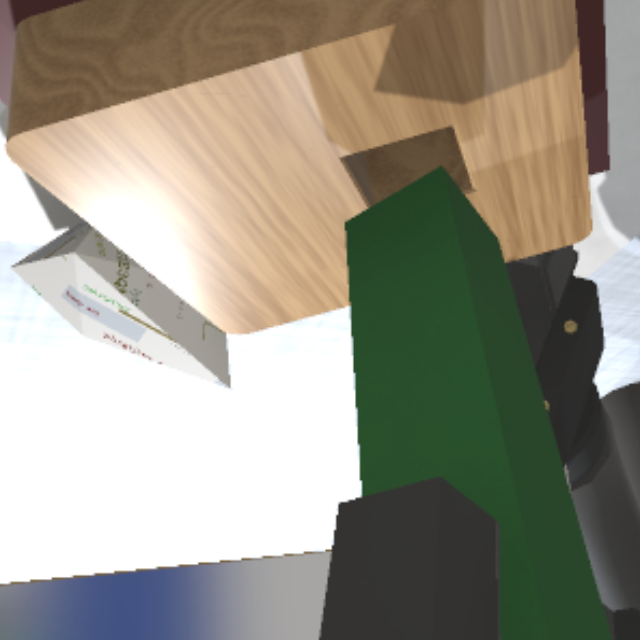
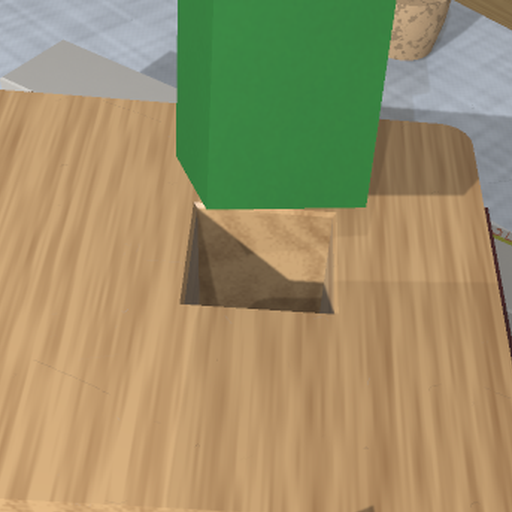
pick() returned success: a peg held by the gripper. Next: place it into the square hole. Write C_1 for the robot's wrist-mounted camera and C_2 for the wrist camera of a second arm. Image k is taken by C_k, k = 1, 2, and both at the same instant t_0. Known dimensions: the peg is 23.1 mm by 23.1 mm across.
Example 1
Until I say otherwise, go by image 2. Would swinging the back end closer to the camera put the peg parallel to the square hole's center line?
yes
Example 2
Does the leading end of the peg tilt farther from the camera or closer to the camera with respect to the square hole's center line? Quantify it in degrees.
closer, 18°
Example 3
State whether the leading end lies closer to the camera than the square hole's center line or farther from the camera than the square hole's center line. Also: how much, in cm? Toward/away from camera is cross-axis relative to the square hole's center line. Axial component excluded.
0.0 cm
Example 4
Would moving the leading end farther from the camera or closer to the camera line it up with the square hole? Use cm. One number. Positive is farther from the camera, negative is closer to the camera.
0.0
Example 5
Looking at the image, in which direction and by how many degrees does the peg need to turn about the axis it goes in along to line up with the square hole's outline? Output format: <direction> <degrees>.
clockwise 16
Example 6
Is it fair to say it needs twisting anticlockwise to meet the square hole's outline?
No
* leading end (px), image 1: (424, 230)
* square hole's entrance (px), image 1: (412, 175)
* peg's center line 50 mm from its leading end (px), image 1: (458, 423)
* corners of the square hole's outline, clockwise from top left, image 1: (342, 158), (453, 127), (473, 190), (376, 217)
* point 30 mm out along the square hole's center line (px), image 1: (438, 295)
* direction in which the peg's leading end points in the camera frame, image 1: [-0.18, -0.69, 0.70]
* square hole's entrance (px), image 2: (262, 255)
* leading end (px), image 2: (266, 180)
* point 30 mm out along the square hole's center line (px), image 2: (272, 83)
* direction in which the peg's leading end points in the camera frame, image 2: [-0.09, 0.81, 0.58]
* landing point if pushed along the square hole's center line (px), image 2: (262, 255)
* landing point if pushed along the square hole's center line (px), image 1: (412, 175)
